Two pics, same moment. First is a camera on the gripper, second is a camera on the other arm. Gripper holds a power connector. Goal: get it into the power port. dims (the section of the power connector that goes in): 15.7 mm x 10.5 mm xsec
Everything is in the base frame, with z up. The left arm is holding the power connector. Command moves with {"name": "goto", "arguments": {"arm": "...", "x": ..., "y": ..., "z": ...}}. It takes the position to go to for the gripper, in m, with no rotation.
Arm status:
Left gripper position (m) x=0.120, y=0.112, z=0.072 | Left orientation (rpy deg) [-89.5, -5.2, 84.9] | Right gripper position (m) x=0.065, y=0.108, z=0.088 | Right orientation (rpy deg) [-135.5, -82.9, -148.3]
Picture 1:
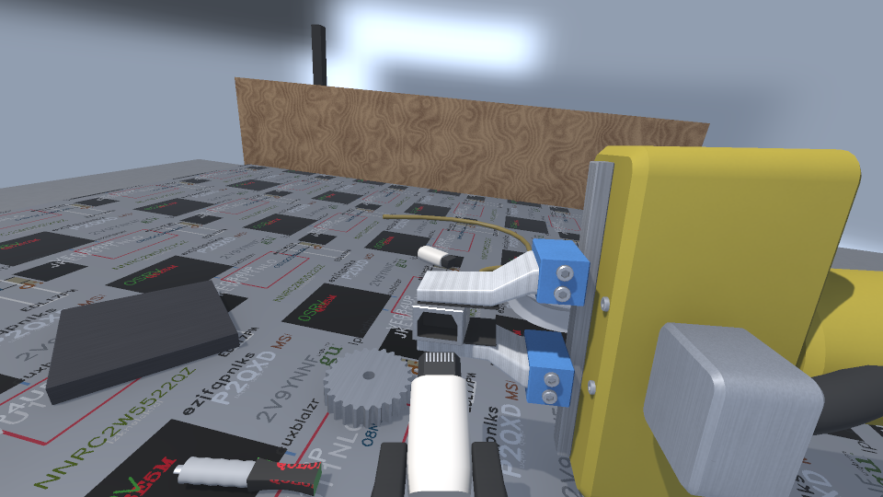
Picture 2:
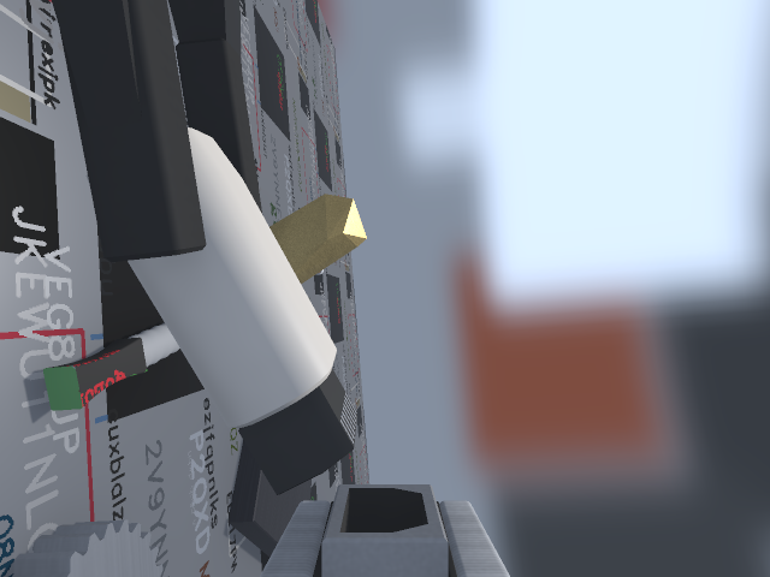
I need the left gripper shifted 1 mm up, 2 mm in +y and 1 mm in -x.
{"name": "goto", "arguments": {"arm": "left", "x": 0.119, "y": 0.114, "z": 0.073}}
